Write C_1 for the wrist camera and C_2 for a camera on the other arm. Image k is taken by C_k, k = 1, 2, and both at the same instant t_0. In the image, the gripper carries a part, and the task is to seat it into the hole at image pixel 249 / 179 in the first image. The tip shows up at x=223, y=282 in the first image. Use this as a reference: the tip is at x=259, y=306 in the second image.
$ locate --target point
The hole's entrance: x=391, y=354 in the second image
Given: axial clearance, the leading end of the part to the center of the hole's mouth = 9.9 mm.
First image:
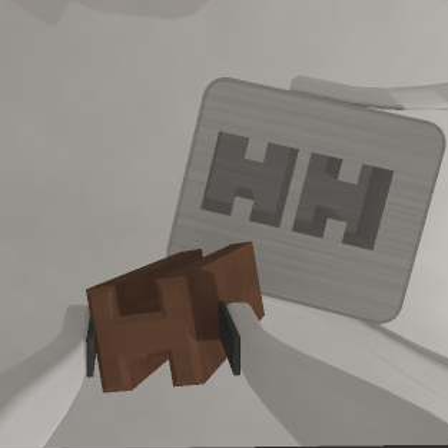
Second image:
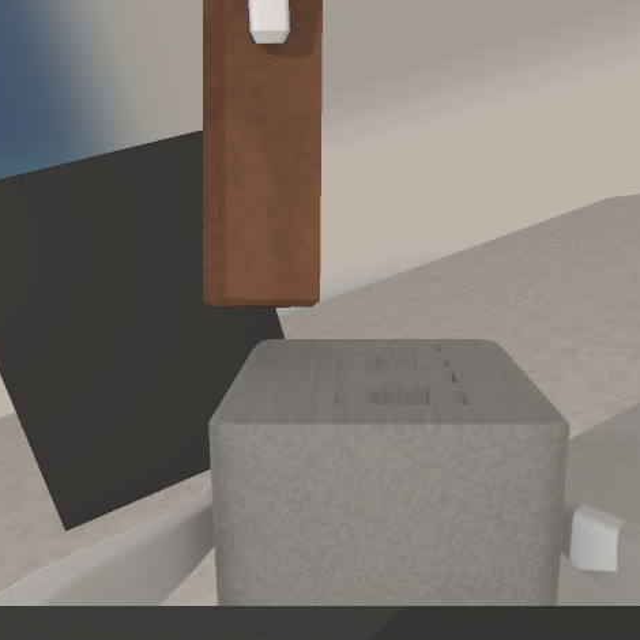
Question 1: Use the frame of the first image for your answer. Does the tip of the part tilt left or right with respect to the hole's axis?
Right
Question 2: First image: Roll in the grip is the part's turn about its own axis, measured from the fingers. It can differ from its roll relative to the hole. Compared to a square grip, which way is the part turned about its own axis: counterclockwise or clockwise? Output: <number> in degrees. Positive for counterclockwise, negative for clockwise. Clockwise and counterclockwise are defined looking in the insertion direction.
9
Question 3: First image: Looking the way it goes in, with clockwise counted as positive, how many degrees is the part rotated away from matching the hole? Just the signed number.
-24
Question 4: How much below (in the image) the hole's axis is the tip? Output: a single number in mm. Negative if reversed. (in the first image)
26
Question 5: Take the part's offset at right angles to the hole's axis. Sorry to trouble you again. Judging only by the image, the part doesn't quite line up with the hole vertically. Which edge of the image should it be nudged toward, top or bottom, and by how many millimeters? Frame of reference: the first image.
Top, 26 mm
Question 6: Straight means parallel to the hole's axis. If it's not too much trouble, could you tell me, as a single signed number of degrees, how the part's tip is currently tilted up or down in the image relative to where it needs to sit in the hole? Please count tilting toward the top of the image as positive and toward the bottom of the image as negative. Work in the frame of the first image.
-3°
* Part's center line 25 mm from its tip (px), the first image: x=200, y=297
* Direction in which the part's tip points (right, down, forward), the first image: [0.32, -0.03, 0.95]
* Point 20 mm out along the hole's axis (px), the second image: x=392, y=256
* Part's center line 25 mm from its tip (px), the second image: x=260, y=181
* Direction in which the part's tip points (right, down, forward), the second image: [-0.01, 1.00, 0.06]
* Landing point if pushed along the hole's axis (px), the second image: x=261, y=354
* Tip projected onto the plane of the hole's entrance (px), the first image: x=224, y=275
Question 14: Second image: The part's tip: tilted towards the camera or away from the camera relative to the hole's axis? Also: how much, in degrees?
11 degrees towards
